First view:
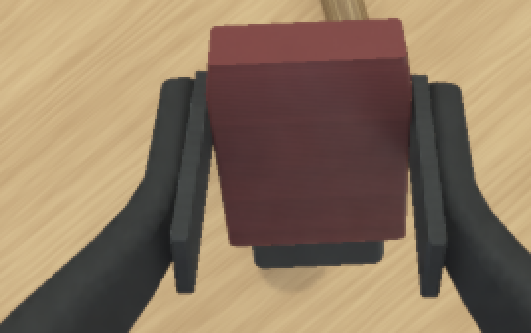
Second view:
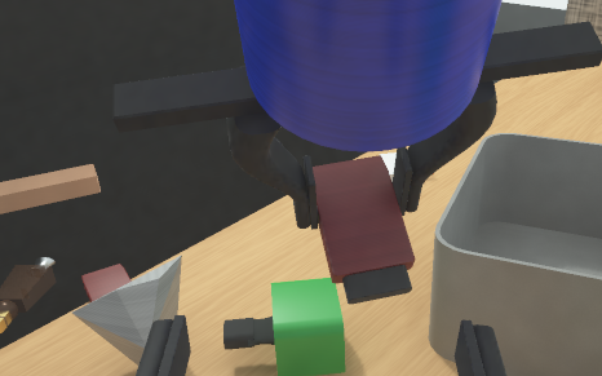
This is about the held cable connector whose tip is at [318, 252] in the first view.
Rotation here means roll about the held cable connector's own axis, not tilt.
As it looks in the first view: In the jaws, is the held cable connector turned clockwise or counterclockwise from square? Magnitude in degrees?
2° counterclockwise

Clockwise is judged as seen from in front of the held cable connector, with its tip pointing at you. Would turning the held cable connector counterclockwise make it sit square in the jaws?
yes

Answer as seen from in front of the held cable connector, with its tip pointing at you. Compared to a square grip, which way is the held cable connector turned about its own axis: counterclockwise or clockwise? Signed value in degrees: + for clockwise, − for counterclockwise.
2
